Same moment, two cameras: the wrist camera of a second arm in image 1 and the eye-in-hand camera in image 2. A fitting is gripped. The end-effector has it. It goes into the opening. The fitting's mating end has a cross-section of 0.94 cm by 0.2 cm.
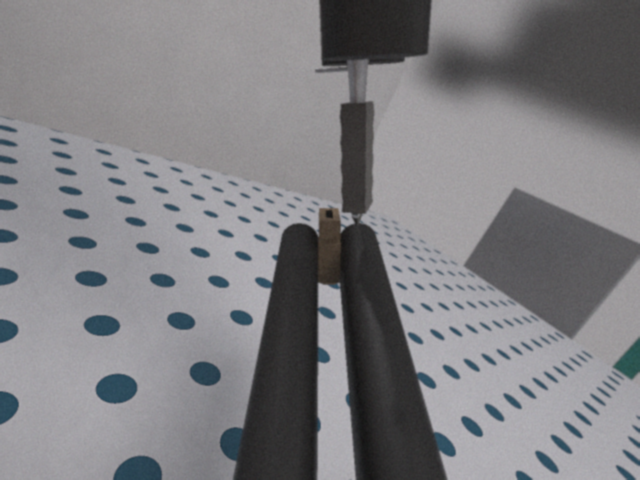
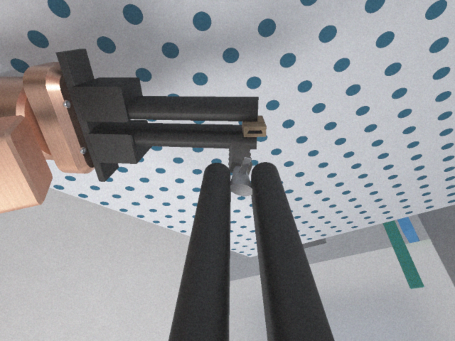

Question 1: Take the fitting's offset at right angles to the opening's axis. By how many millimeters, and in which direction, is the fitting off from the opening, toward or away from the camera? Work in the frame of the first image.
9.7 mm toward the camera

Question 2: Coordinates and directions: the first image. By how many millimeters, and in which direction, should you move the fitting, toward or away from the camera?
9.7 mm away from the camera

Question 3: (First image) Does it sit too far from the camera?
No.

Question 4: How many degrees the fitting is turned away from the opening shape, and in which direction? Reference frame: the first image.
18° clockwise

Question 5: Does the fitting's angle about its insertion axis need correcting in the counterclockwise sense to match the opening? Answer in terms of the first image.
Yes.

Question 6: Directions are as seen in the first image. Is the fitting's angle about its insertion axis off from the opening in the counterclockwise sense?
No.

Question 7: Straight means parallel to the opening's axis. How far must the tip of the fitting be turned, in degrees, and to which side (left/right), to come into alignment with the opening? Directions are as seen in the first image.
2 degrees, left

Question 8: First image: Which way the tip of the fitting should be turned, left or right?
It should be turned to the left.

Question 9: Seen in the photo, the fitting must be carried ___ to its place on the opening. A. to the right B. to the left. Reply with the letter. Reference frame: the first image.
B

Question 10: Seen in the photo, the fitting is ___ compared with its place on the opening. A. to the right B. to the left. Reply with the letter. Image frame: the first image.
A

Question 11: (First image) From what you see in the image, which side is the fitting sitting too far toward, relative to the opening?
The right
